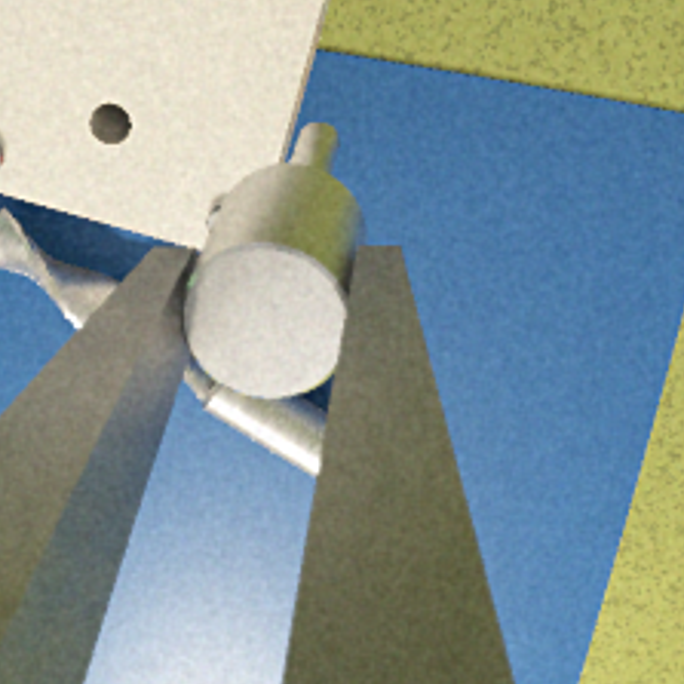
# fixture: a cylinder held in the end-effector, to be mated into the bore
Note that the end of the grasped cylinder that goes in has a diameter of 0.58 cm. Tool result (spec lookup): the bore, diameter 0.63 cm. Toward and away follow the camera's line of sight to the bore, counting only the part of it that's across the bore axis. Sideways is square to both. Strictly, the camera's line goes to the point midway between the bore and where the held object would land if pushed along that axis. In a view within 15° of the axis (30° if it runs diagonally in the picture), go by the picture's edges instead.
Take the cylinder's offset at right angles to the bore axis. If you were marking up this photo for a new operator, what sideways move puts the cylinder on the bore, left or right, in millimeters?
Left, 27.3 mm
